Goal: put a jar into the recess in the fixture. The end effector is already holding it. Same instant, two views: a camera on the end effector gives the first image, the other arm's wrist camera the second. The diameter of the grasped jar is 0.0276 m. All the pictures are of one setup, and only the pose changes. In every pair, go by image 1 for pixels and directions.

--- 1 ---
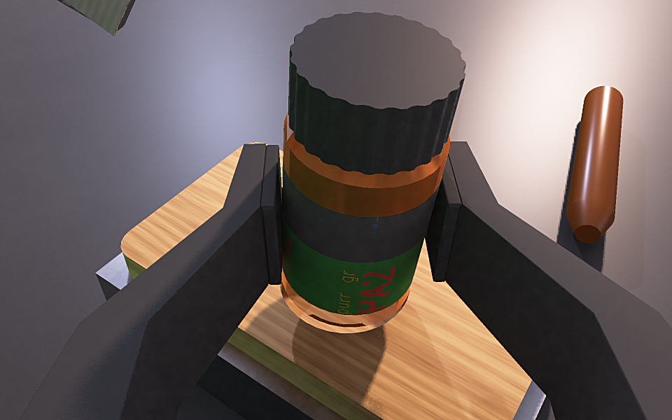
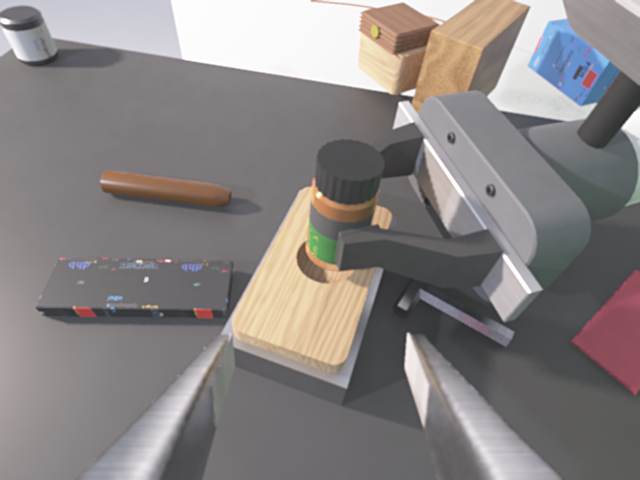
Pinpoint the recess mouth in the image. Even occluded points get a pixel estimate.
(344, 277)
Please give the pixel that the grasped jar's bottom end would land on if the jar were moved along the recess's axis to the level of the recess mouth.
(344, 291)

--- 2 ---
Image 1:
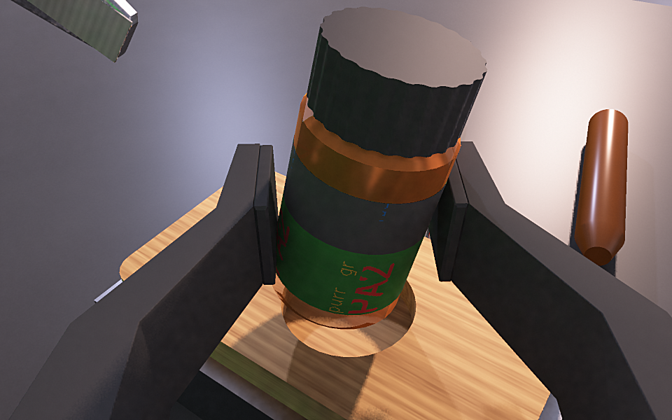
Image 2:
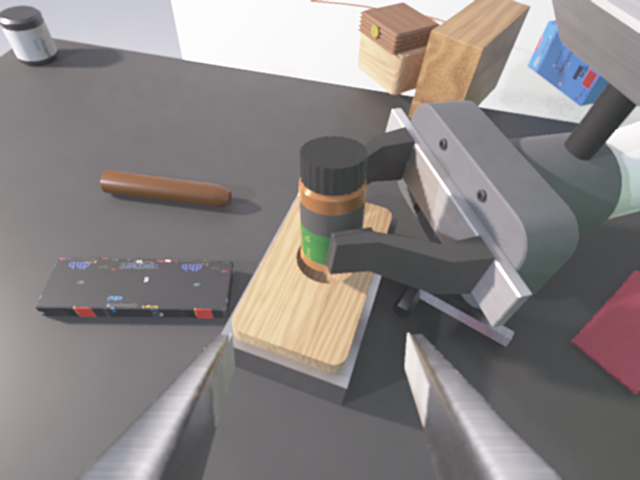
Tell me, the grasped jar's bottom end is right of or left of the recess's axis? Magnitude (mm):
left, 3 mm
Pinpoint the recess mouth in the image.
(348, 300)
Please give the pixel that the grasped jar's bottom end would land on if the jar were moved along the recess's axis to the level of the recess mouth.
(333, 302)

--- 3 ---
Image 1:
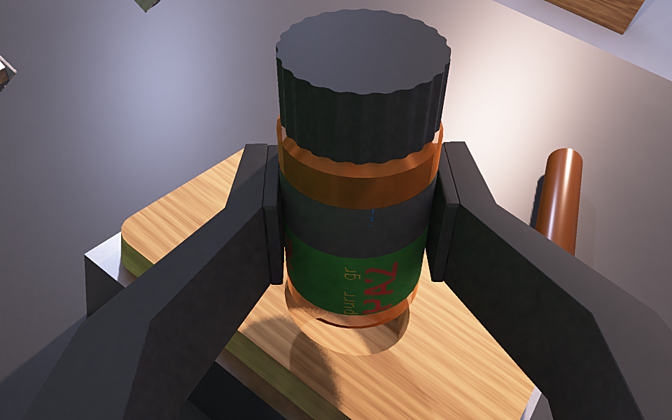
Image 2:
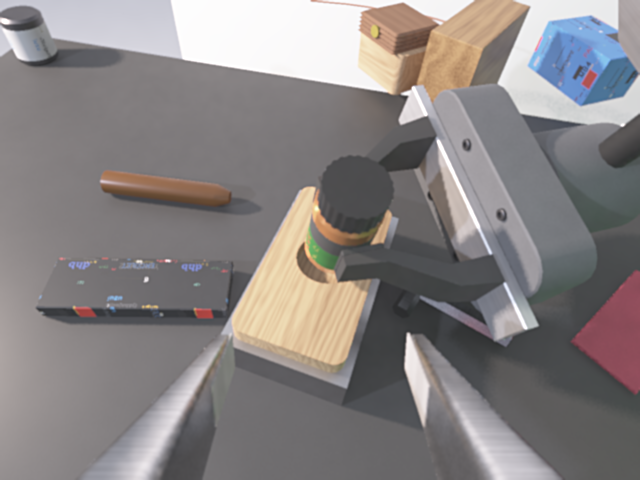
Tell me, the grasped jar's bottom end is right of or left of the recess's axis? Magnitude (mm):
left, 1 mm
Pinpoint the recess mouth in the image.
(348, 298)
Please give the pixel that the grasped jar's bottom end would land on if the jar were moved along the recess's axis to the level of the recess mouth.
(341, 306)

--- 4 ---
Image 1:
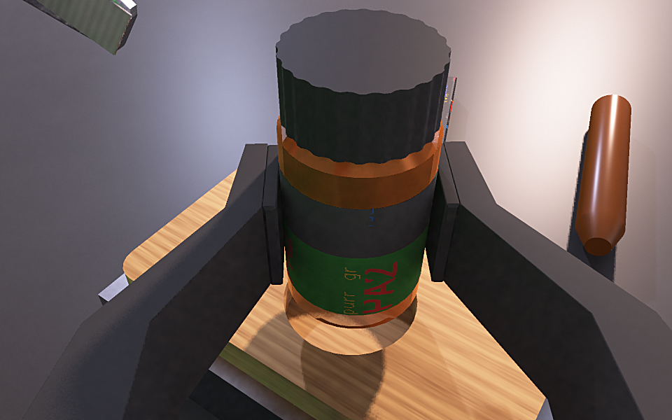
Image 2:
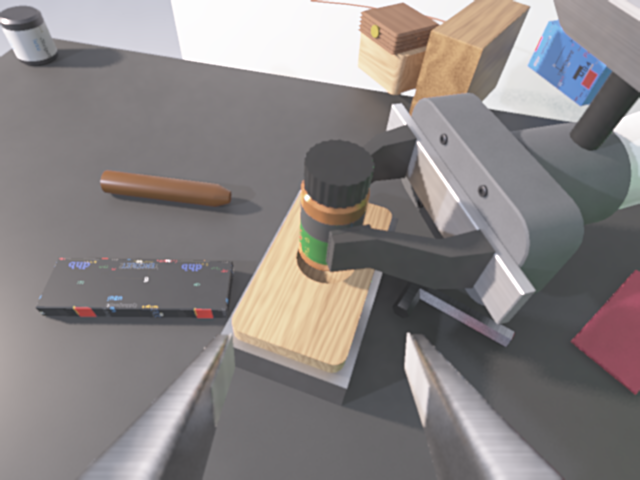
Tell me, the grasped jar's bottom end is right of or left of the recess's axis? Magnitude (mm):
0 mm
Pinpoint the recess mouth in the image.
(350, 297)
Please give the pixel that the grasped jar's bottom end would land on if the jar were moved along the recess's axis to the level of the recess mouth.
(352, 298)

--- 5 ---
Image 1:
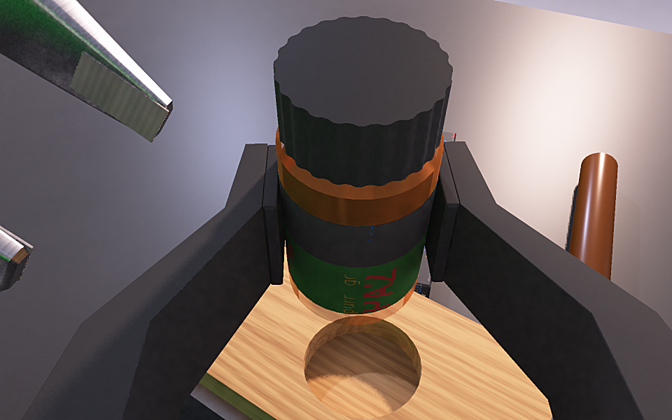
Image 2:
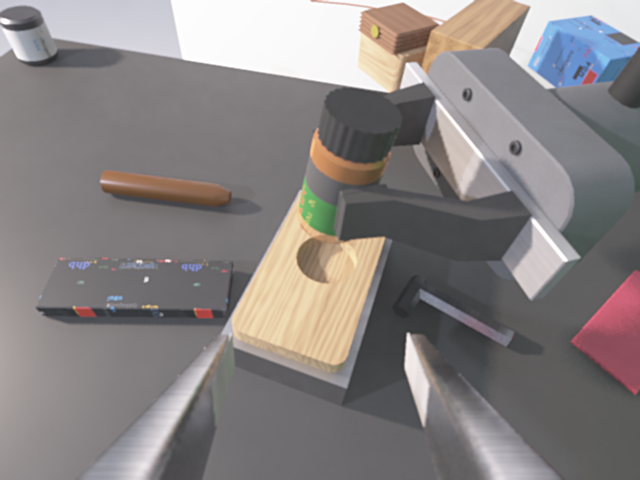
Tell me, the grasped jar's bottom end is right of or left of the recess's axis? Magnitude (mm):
left, 3 mm
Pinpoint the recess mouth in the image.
(362, 363)
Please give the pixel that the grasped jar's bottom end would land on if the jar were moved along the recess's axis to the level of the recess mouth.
(349, 355)
